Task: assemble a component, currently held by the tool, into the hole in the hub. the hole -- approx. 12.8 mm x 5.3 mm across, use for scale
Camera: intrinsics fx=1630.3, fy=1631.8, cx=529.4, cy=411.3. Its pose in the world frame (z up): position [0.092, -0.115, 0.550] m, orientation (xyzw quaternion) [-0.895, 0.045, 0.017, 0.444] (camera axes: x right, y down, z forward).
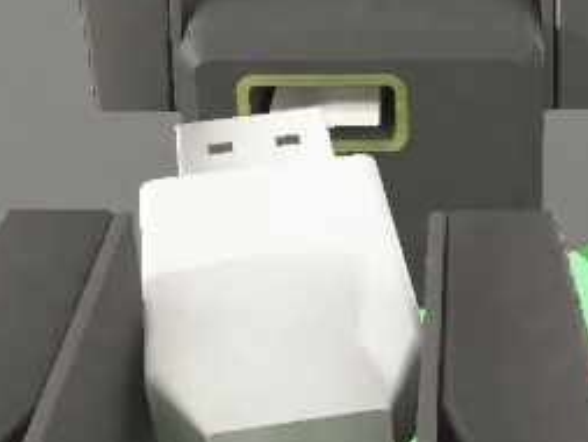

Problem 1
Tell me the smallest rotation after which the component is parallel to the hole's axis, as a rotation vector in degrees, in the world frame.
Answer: [-1, 0, -10]
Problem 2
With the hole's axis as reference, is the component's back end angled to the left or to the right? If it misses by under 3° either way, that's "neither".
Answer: right
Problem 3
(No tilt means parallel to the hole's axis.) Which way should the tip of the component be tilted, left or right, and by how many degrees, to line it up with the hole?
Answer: Right, 10 degrees
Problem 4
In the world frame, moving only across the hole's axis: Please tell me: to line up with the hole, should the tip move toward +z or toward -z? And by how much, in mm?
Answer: 2 mm -z
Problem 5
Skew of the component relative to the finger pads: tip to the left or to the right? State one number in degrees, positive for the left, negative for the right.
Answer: 10
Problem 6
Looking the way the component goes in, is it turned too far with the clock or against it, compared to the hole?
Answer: Against it
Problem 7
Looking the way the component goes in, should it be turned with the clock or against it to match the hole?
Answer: With it
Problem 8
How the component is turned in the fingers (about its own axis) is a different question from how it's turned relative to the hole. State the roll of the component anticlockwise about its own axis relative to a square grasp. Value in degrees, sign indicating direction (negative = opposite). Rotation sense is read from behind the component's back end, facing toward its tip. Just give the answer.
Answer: 3
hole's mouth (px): (323, 113)
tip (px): (253, 139)
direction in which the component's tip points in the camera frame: [-0.20, -0.56, 0.81]
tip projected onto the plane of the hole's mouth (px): (265, 93)
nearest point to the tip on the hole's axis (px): (313, 160)
